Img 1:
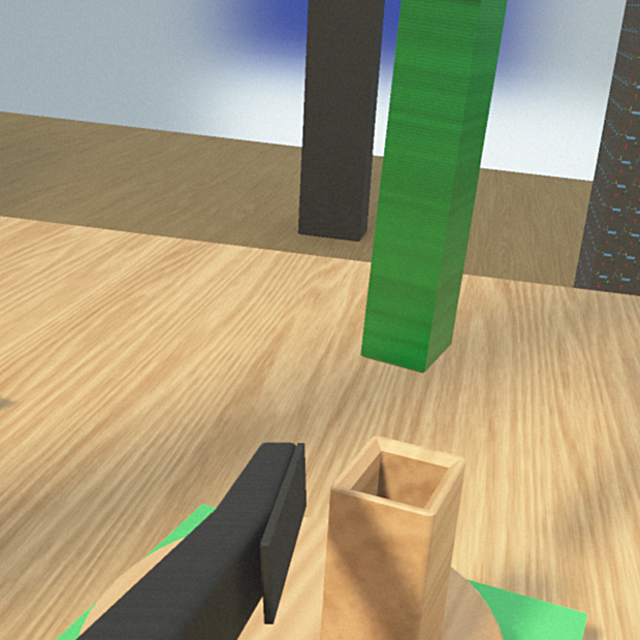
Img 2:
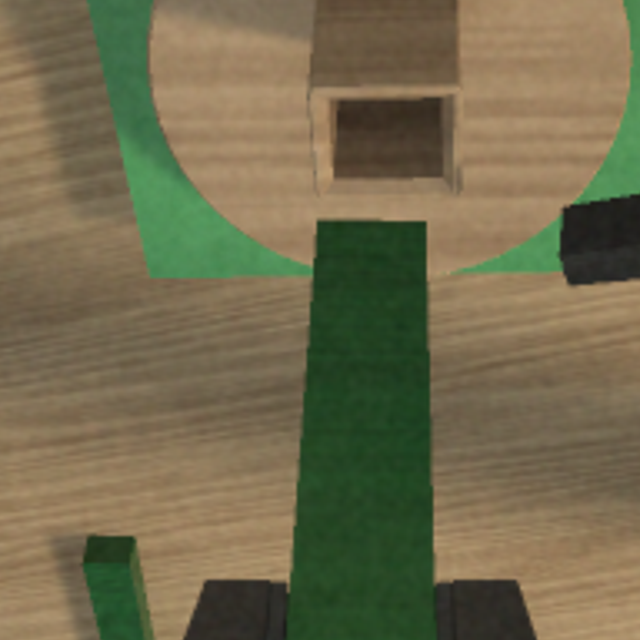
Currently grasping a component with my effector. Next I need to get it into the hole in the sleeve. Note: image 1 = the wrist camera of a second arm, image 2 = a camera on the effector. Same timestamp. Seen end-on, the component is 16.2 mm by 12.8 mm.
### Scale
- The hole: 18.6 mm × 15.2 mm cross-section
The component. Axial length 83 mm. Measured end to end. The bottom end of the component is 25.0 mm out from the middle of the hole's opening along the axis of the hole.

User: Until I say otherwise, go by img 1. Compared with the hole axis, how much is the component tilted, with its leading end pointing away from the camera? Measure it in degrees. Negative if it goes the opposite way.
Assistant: 1
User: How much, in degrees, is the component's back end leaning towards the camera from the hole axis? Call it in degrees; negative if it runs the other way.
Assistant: 1
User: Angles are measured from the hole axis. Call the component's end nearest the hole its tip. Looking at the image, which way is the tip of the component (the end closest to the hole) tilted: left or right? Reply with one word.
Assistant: left
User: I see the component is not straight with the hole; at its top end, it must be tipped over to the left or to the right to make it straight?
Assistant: It must be tipped to the left.
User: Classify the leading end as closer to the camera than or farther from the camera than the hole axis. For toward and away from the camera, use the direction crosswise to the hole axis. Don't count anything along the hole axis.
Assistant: Farther
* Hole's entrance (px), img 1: [401, 471]
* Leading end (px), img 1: [407, 351]
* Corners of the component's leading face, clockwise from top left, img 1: [363, 357], [392, 332], [447, 346], [422, 373]
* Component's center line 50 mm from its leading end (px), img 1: [445, 78]
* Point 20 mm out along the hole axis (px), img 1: [411, 381]
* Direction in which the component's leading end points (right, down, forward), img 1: [-0.13, 0.90, 0.42]
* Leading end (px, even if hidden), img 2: [371, 253]
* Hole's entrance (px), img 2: [386, 146]
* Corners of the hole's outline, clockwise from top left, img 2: [327, 105], [443, 103], [442, 184], [333, 186]
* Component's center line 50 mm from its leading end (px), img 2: [366, 497]
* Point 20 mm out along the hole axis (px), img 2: [385, 222]
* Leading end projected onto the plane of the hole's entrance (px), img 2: [374, 156]
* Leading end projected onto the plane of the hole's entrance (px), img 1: [395, 464]
